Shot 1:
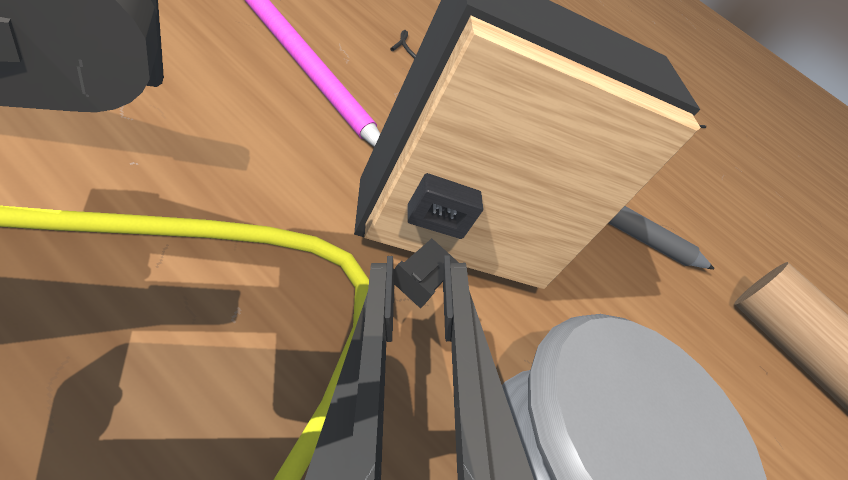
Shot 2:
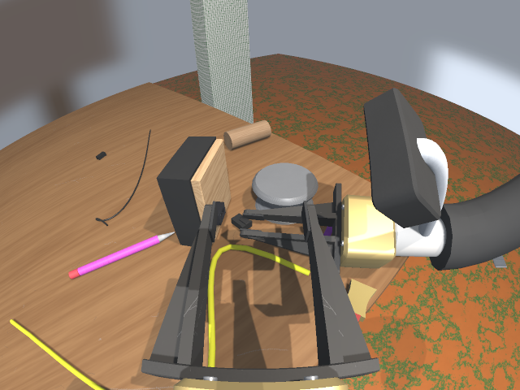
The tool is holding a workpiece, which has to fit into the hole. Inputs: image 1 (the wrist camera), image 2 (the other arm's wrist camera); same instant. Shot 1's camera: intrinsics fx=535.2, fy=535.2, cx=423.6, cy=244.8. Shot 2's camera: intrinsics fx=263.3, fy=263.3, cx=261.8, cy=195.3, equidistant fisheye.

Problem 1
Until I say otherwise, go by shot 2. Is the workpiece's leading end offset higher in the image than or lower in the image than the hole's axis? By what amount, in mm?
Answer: lower, 3.0 mm

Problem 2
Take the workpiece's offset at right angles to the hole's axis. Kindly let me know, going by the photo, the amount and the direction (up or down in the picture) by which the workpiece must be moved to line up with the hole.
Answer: Up, 3.0 mm

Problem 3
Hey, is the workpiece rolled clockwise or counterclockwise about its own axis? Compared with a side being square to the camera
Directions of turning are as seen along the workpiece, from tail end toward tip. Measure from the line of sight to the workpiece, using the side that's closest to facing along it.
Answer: clockwise

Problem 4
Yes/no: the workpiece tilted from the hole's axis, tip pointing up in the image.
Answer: yes

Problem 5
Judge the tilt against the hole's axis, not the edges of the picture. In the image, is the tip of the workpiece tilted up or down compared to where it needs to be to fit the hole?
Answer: up

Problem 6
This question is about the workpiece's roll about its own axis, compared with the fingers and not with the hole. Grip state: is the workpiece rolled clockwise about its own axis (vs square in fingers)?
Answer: yes

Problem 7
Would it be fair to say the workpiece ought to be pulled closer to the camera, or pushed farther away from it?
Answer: pulled

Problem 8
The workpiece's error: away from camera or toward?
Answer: Away from the camera.

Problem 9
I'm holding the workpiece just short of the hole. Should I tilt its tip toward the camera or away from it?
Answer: Toward the camera.

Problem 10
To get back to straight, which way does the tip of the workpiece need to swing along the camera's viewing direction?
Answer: Toward the camera
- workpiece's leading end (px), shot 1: (441, 256)
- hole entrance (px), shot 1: (445, 216)
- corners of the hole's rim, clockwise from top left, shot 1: (432, 203), (467, 214), (456, 229), (423, 218)
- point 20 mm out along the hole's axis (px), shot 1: (447, 266)
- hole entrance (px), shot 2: (222, 213)
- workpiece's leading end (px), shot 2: (235, 218)
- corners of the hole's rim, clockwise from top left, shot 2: (223, 207), (224, 212), (221, 220), (220, 215)
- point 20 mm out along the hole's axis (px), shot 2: (242, 215)
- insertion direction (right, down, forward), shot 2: [-0.99, -0.08, 0.14]
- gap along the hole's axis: 12.3 mm
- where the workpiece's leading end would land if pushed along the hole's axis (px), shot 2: (223, 216)
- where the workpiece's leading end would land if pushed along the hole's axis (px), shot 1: (439, 227)
